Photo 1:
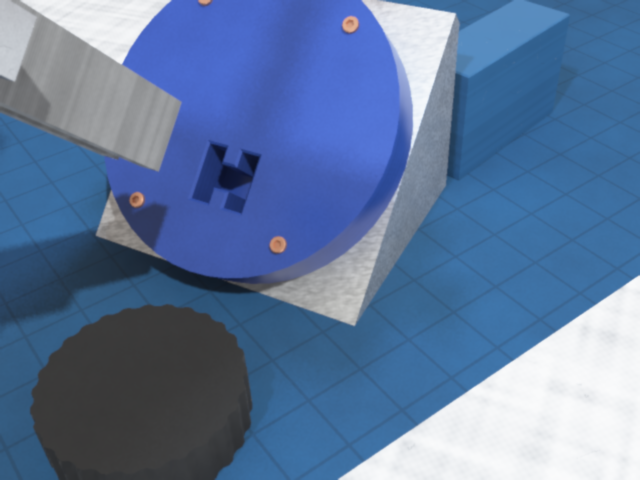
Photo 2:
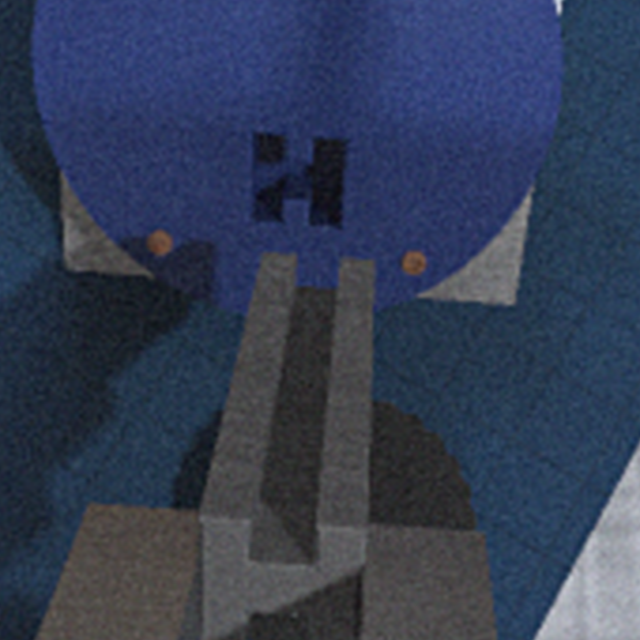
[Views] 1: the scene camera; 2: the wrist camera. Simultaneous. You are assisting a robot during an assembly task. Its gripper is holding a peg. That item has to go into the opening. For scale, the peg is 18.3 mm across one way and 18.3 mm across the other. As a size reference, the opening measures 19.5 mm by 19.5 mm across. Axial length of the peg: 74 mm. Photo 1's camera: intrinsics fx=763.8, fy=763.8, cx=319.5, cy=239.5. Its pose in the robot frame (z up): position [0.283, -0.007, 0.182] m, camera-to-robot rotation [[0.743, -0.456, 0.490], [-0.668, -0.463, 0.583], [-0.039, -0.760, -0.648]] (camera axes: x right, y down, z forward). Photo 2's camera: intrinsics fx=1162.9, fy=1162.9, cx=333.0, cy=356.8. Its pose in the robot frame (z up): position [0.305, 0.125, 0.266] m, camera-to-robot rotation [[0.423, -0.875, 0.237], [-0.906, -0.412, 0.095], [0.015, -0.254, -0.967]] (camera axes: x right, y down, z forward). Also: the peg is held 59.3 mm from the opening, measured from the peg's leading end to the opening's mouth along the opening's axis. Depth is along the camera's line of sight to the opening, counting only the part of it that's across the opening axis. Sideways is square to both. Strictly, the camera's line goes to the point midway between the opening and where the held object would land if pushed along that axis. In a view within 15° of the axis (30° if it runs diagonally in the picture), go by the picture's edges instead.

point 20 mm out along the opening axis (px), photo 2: (289, 217)
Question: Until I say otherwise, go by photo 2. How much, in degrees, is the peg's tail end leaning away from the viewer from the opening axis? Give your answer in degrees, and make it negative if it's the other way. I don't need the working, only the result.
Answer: 0
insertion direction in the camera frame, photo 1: [0.34, 0.15, 0.93]
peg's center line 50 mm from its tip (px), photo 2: (294, 471)
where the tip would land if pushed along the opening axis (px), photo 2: (331, 184)
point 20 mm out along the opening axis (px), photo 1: (194, 162)
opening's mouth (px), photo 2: (296, 182)
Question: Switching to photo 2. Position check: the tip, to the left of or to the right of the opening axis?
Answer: right
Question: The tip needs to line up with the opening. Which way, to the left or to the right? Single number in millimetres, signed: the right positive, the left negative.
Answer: -7
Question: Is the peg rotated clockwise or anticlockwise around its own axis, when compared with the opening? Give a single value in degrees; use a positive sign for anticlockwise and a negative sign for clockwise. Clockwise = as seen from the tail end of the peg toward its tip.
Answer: 0
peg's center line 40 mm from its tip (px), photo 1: (33, 73)
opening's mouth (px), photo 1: (224, 177)
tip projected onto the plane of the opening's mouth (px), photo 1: (243, 181)
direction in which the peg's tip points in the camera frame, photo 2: [0.04, -0.47, 0.88]
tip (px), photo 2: (316, 305)
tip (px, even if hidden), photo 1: (142, 129)
